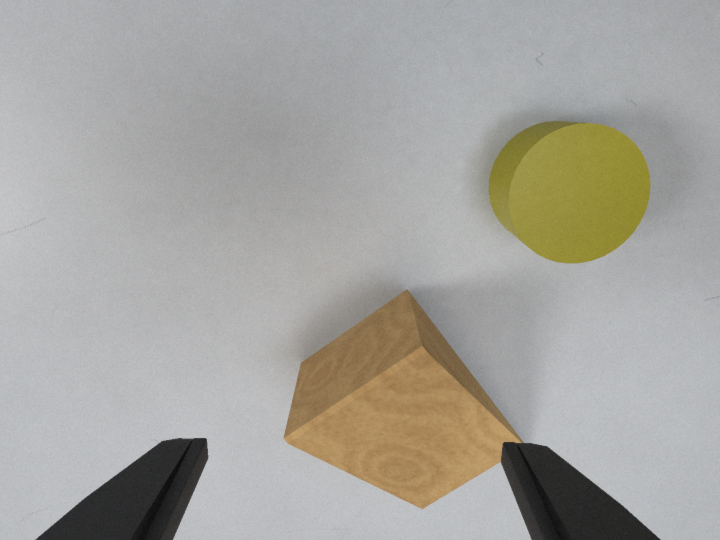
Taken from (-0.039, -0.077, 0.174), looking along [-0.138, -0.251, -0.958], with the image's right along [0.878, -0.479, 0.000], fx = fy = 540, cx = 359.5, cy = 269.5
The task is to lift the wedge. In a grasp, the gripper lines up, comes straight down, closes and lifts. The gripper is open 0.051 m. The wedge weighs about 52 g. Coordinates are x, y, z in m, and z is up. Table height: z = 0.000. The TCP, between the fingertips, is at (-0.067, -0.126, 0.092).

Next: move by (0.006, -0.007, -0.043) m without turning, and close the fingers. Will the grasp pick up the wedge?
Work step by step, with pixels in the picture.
Open fingertips: (290, 355) and (492, 358)
Their height above the table: 0.049 m
Way in: clear.
Between the pads: nothing. They close 0.003 m short of it.
Answer: No
